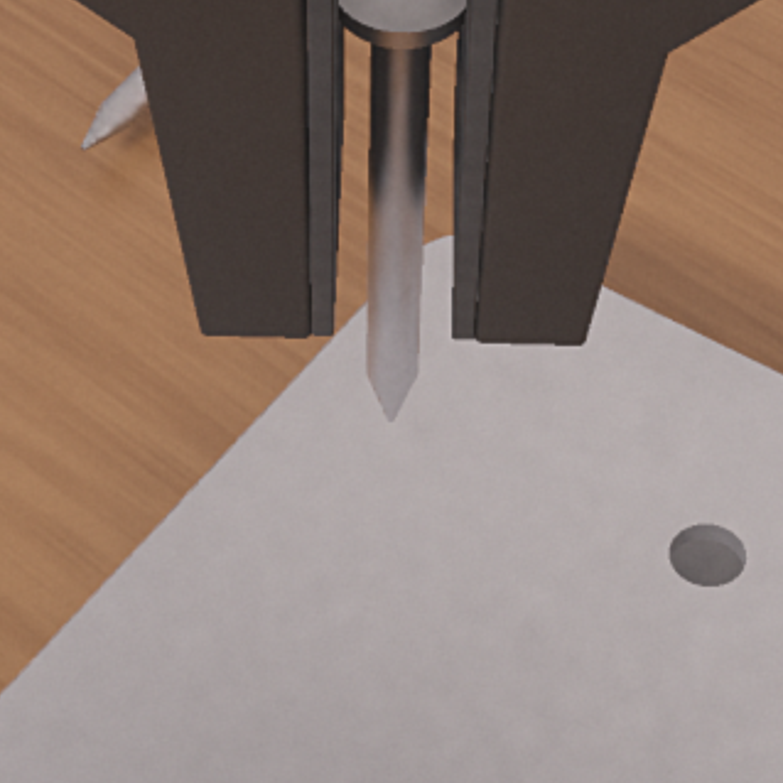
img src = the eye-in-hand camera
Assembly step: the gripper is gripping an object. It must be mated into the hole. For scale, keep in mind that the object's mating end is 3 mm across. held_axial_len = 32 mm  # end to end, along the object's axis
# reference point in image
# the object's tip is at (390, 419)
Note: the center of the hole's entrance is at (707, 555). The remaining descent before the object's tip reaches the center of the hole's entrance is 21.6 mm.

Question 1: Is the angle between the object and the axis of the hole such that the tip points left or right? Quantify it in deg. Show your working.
Tip at (390, 419)
30 mm back along its center line: (401, 24)
If it were straight, that would be at (375, 23)
The difference has a component of 26.5 px right
At about 20.92 px/mm, that's 26.5 / 20.92 = 1.3 mm
Its upper end leans asin(1.3 / 30) = 2° that way, so its tip points left
Answer: left, 2°
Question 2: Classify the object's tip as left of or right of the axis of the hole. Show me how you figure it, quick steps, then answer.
Tip at (390, 419), hole at (707, 555)
Gap along the axis ≈ 21.6 mm
Pushed straight in, it lands at (398, 625)
Its miss has a component of 304.2 px left
Scale that way ≈ 15.13 px/mm
Offset = 304.2 / 15.13 = 20.1 mm
Answer: left
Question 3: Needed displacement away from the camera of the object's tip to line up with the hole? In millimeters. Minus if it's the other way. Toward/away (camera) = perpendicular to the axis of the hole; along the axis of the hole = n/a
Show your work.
Tip at (390, 419), hole at (707, 555)
Gap along the axis ≈ 21.6 mm
Pushed straight in, it lands at (398, 625)
Its miss has a component of 88.5 px toward the camera
Scale that way ≈ 12.4 px/mm
Offset = 88.5 / 12.4 = 7.1 mm
Answer: 7.1
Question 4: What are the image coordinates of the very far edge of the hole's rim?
(708, 523)
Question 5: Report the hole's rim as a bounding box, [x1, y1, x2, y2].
[669, 523, 746, 586]
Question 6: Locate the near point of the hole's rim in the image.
(707, 586)
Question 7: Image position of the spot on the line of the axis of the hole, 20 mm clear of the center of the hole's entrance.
(736, 360)
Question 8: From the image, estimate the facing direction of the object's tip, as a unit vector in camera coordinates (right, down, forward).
[-0.01, 0.58, 0.82]
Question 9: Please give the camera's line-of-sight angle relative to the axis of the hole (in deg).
36°
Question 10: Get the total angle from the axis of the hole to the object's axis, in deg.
2°
